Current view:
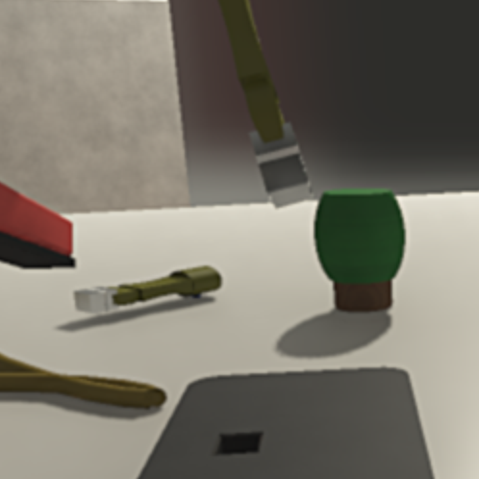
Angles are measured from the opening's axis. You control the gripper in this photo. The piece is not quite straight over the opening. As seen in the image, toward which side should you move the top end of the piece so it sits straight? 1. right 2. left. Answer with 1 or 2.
1
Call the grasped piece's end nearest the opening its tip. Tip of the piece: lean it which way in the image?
Left
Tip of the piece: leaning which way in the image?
Right
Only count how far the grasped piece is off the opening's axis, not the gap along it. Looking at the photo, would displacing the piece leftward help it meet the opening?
Yes
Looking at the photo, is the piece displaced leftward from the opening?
No
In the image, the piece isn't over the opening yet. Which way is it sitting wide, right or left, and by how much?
Right, 15 mm
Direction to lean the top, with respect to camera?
Toward the camera.
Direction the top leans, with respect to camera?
Away from the camera.
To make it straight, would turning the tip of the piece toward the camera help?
No
